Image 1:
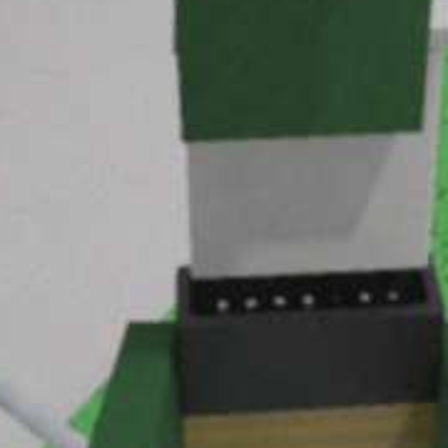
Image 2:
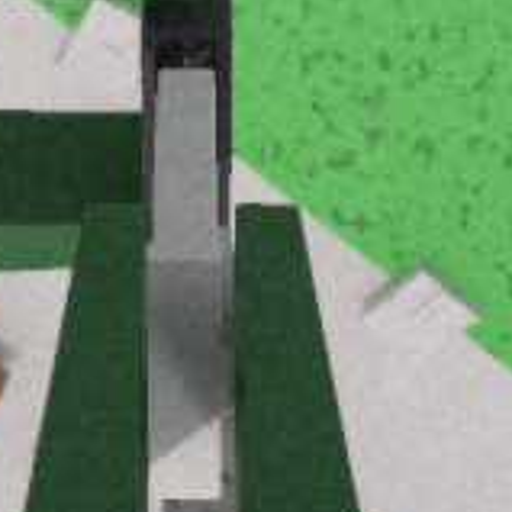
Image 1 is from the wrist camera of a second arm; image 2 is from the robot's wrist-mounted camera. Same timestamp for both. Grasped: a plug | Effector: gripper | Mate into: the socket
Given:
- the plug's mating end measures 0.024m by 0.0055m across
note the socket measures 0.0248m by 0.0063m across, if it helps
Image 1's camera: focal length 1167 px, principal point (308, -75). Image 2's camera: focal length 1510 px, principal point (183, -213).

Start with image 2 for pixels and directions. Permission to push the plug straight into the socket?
Yes. It's lined up and straight, so push it straight in.
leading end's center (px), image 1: (308, 256)
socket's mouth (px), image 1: (308, 289)
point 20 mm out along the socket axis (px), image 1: (310, 130)
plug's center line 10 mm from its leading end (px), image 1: (309, 177)
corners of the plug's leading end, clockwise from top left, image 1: (191, 243), (419, 233), (428, 269), (191, 280)
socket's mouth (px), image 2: (186, 143)
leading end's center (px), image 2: (186, 169)
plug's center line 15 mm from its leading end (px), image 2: (185, 272)
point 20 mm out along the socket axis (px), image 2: (185, 276)
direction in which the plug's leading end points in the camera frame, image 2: [0.01, -0.39, 0.92]
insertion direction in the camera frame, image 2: [0.01, -0.38, 0.92]
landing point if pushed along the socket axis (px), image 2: (186, 143)
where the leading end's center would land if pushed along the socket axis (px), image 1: (308, 289)
